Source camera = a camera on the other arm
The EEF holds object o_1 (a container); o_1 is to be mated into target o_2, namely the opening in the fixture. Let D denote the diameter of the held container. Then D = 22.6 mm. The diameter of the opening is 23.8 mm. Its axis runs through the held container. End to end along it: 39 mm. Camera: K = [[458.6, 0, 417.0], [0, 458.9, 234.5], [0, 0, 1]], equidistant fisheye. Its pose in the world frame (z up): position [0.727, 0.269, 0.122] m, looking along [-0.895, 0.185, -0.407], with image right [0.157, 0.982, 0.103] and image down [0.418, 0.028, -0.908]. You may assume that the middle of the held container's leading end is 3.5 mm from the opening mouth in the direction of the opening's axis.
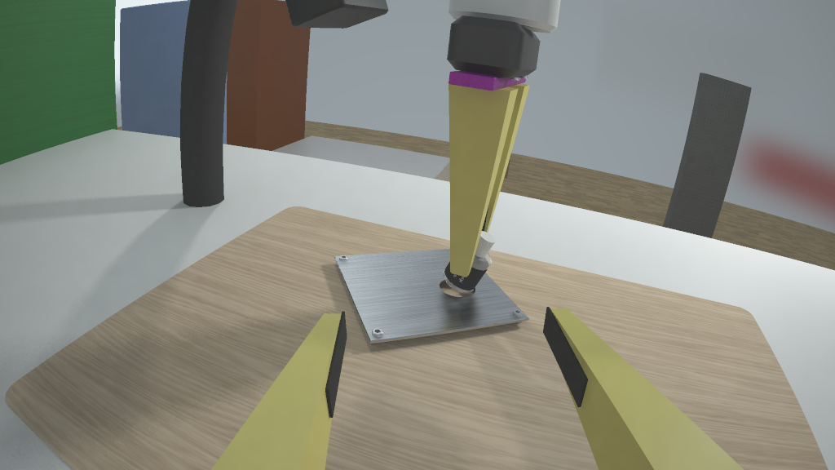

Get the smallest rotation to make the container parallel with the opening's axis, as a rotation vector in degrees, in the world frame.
[19, -10, 0]
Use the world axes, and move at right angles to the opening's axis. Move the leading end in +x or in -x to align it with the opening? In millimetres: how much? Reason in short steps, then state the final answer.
Move right ≈ 0.9 mm, along [0.31, 0.95, 0.00]
Move away from the camera ≈ -0.1 mm, along [-0.95, 0.31, 0.00]
x: 0.9 × 0.31 + -0.1 × -0.95 = 0.4 mm
Final answer: +x, 0.4 mm
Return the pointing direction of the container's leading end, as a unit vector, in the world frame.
[-0.17, -0.32, -0.93]
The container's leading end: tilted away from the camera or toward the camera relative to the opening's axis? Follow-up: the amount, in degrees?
away, 4 degrees
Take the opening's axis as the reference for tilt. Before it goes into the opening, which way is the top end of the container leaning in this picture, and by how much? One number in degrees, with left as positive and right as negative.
-21°
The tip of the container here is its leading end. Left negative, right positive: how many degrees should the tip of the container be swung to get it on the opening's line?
21°
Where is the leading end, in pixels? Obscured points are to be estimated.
[457, 282]
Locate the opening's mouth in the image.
[457, 287]
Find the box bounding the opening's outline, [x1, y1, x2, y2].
[439, 278, 475, 297]
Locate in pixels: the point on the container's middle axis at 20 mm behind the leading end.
[472, 259]
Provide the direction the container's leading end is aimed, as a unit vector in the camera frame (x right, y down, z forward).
[-0.44, 0.77, 0.47]
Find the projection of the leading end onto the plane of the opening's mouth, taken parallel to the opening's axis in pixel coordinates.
[456, 287]
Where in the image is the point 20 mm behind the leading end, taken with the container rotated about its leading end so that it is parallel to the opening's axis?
[461, 255]
